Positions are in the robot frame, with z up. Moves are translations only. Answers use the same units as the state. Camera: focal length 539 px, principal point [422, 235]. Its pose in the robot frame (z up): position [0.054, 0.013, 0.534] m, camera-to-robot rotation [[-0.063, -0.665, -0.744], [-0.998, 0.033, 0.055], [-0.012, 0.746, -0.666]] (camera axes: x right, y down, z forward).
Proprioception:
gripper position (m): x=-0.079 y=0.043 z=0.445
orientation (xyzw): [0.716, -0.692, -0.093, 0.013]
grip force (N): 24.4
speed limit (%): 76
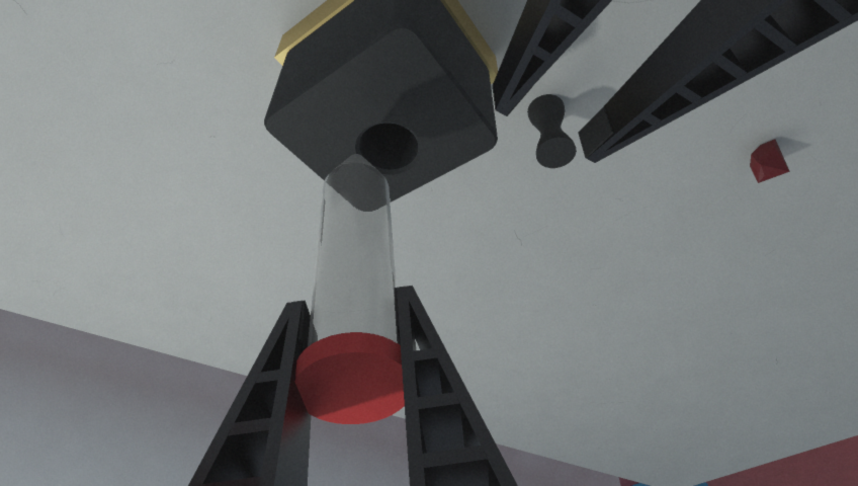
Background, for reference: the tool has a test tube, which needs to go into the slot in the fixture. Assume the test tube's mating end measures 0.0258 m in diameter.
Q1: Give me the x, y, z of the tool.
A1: x=-0.079 y=0.043 z=0.445
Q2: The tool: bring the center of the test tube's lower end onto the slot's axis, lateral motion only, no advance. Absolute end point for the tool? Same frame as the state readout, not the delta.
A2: x=-0.087 y=0.031 z=0.445
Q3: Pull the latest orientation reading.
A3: [0.716, -0.692, -0.093, 0.013]
